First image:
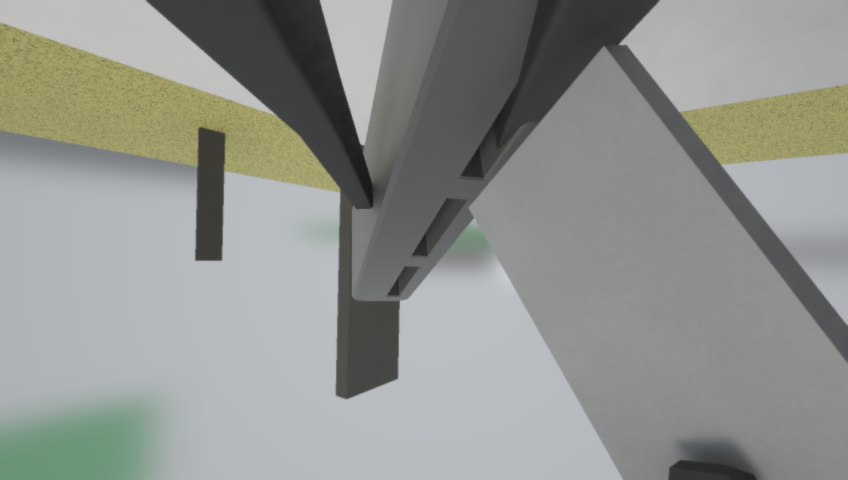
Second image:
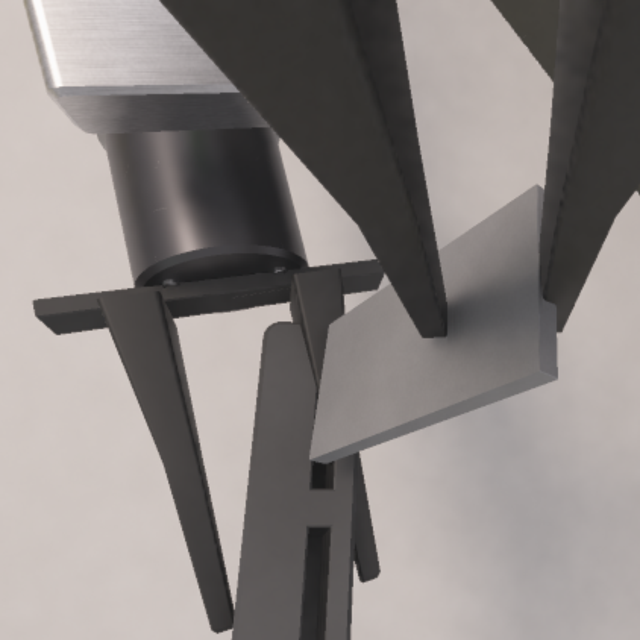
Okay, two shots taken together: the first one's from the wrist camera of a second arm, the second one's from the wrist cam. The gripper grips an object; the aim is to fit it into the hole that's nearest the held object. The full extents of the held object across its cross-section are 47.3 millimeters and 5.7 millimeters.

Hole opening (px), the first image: [511, 120]
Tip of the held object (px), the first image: [528, 144]
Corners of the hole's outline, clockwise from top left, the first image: [559, 20], [593, 29], [483, 179], [461, 177]
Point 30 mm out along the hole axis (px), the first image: [535, 240]
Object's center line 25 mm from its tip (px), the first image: [596, 250]
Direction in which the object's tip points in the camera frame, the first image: [-0.45, -0.86, 0.24]
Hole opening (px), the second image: [326, 417]
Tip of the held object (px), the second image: [327, 391]
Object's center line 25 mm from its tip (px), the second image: [368, 369]
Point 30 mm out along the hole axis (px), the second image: [335, 390]
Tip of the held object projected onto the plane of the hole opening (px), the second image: [324, 401]
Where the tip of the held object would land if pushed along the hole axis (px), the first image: [519, 102]
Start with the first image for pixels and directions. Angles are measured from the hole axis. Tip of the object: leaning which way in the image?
Left
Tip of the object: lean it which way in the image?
Right
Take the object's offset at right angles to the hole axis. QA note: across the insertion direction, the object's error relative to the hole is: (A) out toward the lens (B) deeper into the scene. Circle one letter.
A
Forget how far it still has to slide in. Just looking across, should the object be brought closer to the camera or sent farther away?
farther away
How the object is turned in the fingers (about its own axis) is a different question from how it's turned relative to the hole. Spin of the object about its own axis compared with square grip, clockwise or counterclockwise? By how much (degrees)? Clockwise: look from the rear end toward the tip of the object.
5° clockwise
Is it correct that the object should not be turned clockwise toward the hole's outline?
Yes
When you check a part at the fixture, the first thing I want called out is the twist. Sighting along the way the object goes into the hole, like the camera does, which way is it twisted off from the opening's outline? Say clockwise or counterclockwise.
clockwise
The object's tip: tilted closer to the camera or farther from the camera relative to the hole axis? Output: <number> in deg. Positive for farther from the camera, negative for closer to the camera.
-14
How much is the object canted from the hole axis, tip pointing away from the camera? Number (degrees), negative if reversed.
-14
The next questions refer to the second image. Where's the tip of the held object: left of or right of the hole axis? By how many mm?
2.2 mm left
